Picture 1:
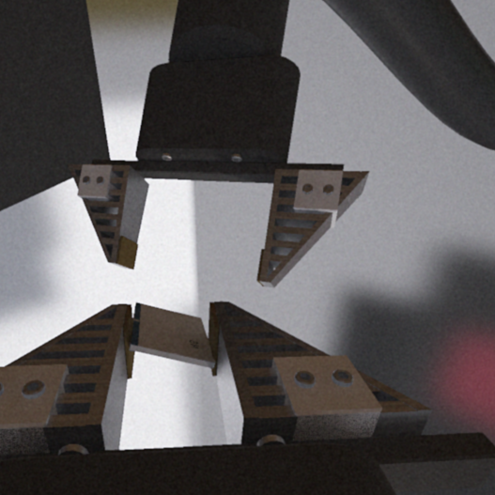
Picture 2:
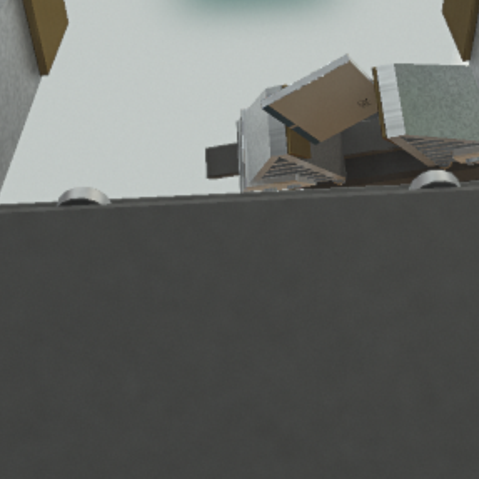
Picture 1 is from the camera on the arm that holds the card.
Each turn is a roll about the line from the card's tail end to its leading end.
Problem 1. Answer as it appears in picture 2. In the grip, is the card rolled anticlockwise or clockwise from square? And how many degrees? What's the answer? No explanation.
17° anticlockwise

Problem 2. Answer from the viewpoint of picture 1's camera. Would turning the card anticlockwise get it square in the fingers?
Yes

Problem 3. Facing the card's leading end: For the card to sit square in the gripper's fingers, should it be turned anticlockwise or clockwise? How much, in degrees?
17° clockwise

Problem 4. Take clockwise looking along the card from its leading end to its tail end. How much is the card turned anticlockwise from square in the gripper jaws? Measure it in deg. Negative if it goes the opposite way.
+17

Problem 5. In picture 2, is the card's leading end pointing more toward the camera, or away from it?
Toward

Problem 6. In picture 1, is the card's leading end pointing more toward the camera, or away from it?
Away
